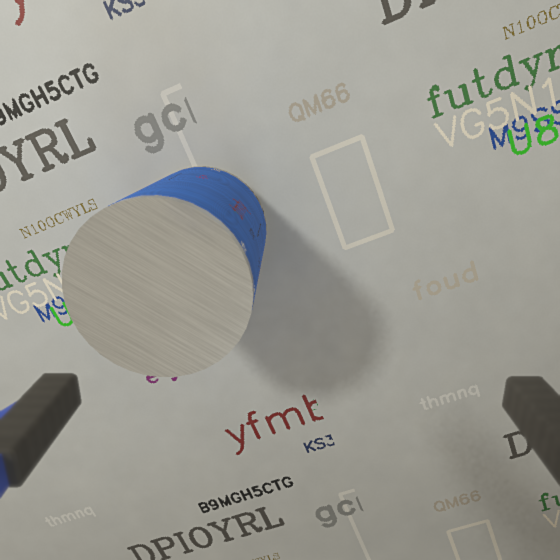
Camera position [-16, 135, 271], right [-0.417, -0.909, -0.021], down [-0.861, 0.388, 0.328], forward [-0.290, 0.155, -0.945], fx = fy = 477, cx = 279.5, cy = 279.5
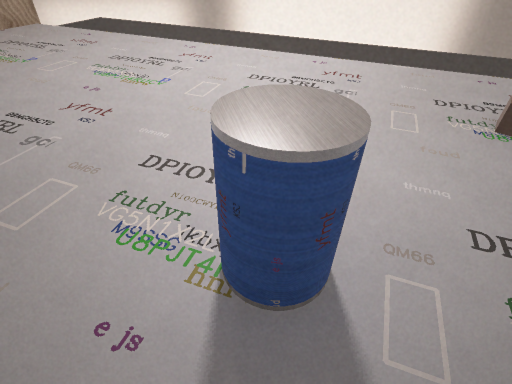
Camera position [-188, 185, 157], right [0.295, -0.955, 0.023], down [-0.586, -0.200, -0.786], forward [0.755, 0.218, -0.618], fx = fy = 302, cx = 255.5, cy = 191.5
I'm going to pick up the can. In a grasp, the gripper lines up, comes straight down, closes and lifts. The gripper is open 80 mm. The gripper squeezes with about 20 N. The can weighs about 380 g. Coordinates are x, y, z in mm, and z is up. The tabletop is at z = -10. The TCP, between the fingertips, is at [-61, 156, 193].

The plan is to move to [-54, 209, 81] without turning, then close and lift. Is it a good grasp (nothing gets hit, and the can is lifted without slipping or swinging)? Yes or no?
Yes

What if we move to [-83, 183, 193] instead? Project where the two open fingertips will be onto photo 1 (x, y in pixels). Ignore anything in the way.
[28, 514] and [405, 519]
